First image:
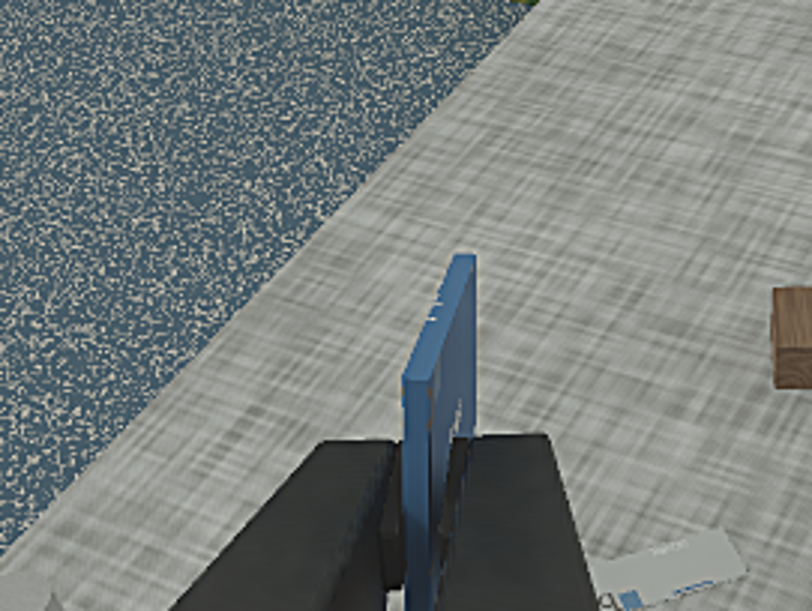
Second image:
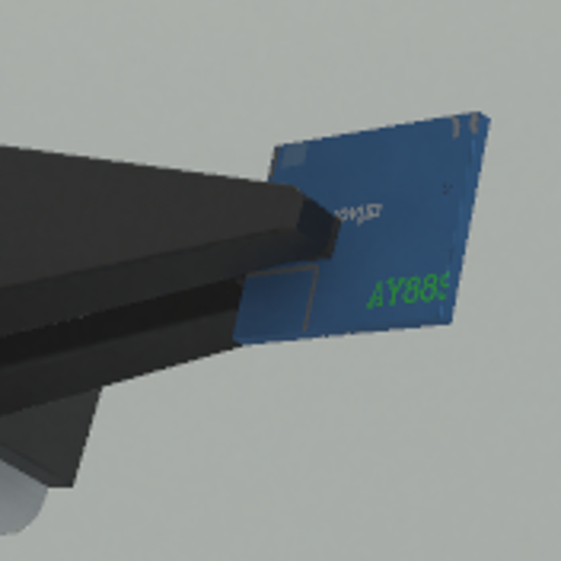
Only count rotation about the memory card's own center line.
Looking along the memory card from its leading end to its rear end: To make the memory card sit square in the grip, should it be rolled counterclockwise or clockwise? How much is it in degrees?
clockwise, 4°
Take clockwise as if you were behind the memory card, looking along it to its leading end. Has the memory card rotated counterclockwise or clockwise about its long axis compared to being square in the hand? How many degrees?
clockwise, 4°
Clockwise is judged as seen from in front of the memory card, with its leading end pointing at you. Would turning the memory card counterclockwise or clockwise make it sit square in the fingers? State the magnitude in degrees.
clockwise, 4°
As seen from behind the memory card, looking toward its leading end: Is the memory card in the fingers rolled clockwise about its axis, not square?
yes
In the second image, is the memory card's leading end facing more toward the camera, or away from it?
toward
